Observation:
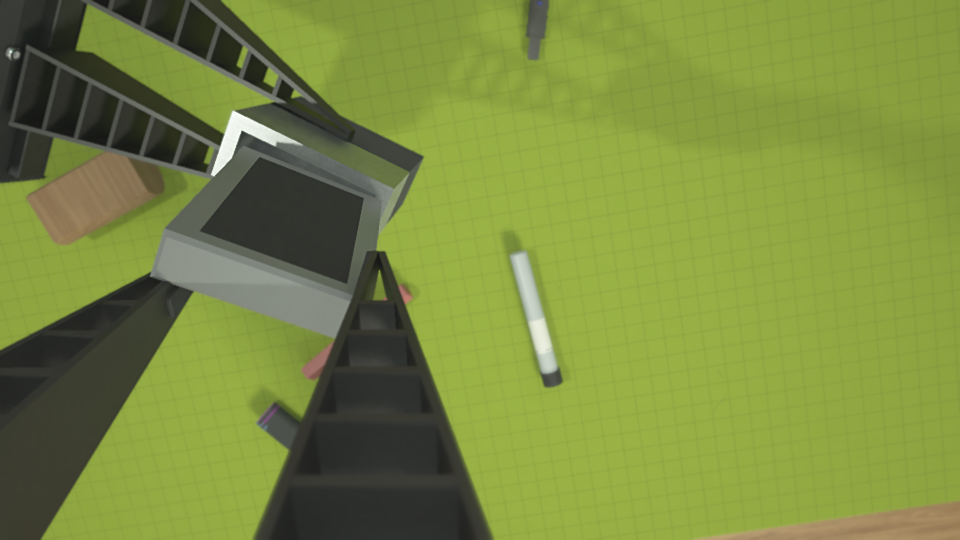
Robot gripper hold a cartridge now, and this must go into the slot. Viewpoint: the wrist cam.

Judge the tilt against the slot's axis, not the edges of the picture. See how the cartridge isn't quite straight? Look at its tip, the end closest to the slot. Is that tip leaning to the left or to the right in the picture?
Left
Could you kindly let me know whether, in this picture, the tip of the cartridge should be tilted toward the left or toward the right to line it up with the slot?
The tip should be tilted toward the right.
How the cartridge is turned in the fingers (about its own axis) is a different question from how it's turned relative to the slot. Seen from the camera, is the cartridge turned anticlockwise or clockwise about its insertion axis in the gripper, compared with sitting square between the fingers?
Clockwise
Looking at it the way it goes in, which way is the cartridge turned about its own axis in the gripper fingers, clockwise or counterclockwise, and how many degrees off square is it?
24° clockwise
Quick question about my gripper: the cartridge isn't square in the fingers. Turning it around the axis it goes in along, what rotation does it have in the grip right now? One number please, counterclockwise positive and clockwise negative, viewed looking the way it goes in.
-24°
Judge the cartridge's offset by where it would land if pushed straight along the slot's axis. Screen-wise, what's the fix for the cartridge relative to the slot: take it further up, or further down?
Take it further up on the screen.
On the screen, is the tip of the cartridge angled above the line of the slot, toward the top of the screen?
Yes
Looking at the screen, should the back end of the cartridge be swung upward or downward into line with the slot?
upward
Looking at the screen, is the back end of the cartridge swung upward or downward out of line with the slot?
downward
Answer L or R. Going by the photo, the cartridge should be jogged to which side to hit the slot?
L
